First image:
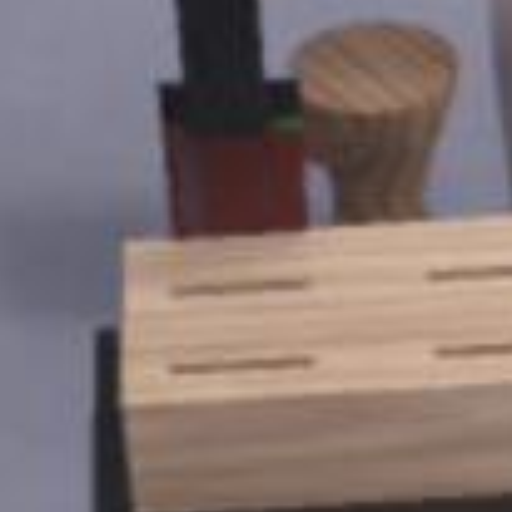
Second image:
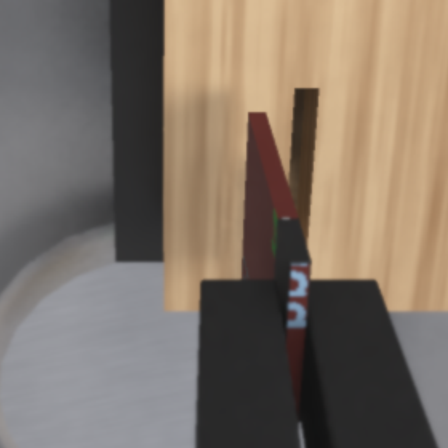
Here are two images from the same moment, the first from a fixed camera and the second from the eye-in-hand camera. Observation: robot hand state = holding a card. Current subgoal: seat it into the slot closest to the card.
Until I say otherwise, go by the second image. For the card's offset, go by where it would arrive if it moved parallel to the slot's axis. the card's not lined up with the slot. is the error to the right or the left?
to the left
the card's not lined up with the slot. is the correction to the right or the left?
to the right
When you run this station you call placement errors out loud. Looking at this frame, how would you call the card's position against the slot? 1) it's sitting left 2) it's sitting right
1
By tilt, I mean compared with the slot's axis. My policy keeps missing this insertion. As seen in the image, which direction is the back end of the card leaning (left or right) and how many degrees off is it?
Right, 3.1 degrees
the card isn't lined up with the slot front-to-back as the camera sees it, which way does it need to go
back, away from the camera
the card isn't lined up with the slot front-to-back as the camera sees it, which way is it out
forward, toward the camera
